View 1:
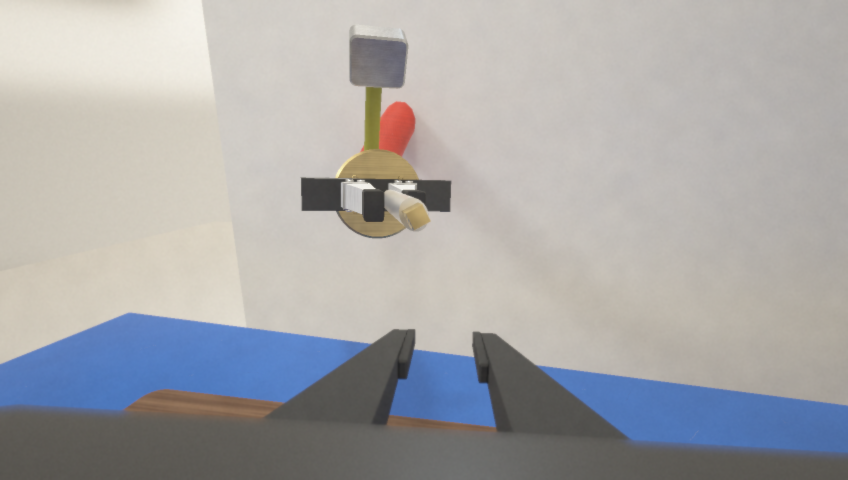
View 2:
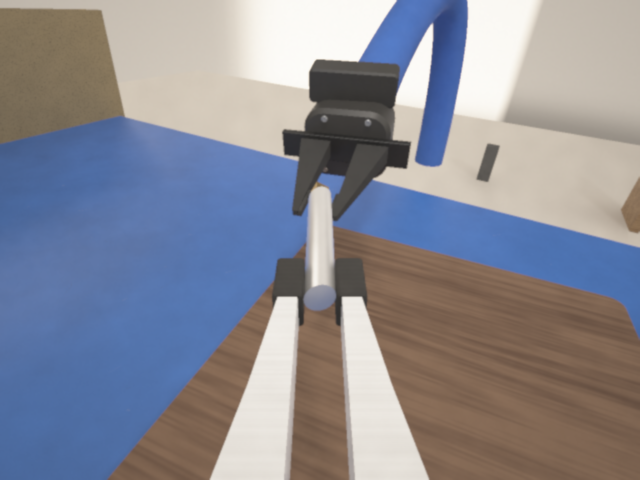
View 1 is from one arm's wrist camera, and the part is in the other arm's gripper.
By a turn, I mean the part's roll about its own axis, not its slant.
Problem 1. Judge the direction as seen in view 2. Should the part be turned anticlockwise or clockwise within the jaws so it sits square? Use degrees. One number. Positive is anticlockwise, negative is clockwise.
28
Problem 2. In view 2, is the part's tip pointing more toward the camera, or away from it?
away
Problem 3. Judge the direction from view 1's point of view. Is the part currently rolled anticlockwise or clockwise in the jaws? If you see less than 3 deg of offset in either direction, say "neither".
anticlockwise
